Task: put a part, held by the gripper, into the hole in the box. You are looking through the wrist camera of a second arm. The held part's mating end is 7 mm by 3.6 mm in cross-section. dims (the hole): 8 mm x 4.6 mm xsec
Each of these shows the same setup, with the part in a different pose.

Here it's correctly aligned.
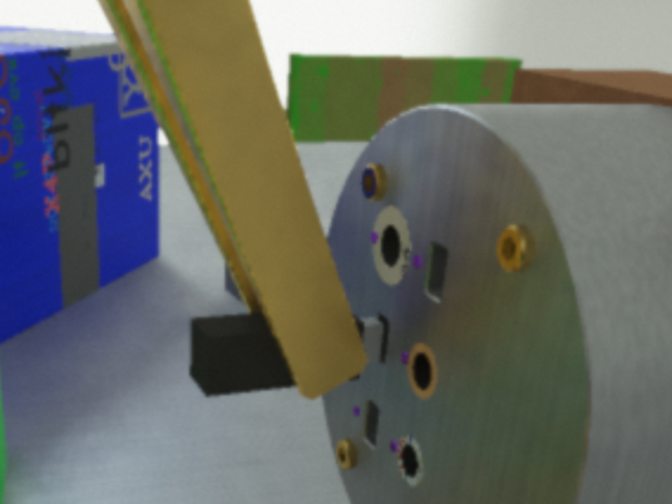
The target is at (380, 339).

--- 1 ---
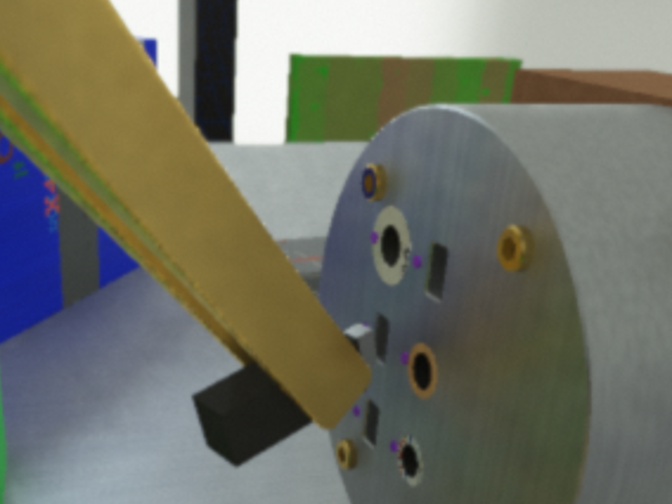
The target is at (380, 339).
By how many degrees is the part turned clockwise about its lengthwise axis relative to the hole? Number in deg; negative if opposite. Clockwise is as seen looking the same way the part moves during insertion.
0.0

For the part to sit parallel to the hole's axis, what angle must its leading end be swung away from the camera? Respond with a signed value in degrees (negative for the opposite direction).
-5.9

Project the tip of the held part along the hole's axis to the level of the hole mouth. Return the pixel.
(383, 341)

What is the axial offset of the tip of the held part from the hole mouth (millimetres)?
2.9

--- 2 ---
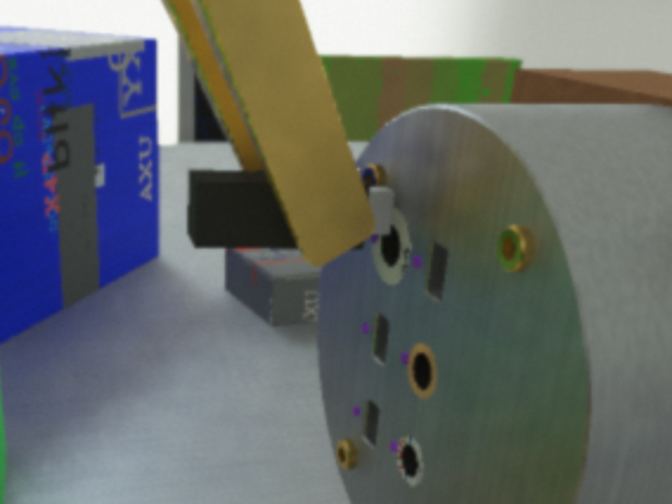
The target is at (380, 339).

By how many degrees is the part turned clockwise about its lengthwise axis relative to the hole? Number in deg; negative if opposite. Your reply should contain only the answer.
0.0

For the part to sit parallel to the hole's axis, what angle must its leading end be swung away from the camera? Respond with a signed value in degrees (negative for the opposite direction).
8.4

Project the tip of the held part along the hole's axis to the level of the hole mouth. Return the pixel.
(391, 210)

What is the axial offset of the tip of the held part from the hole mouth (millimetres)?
0.5

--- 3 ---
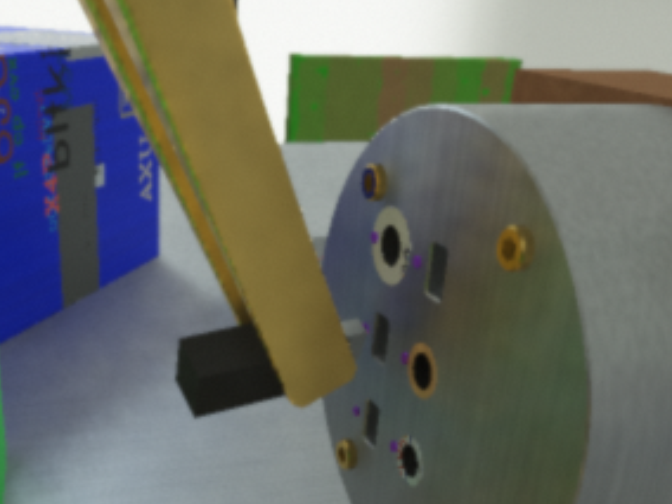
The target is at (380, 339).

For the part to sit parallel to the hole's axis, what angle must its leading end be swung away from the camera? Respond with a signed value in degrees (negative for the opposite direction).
-1.2

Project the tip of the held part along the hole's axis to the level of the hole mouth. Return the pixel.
(370, 337)

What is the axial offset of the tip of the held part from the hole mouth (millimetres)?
2.3

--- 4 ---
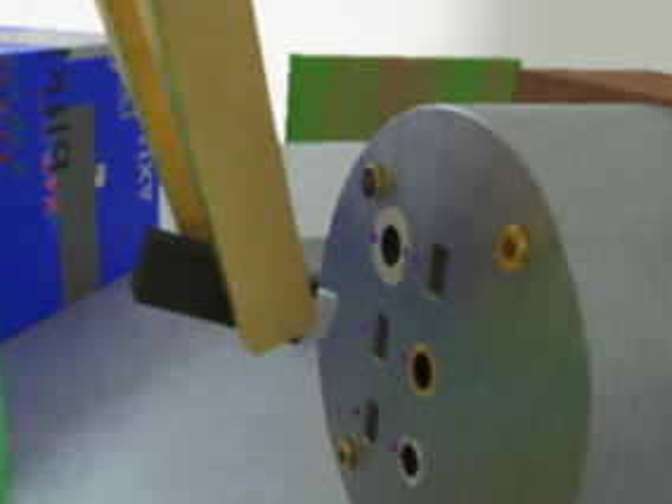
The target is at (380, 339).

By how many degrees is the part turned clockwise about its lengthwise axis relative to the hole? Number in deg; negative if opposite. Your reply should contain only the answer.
-0.8

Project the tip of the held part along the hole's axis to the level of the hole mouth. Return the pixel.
(386, 310)

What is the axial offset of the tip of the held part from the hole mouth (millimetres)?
10.7

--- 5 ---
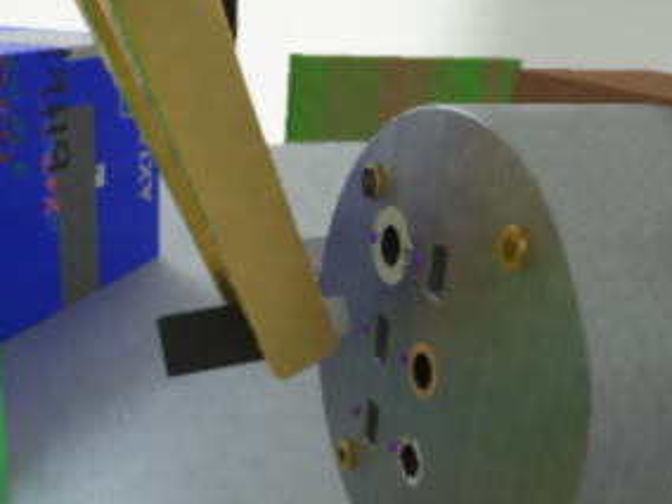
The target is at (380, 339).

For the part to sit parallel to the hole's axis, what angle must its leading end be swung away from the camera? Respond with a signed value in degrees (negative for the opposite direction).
5.5

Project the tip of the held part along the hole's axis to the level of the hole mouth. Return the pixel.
(364, 313)

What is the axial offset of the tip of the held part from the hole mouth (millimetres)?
3.9
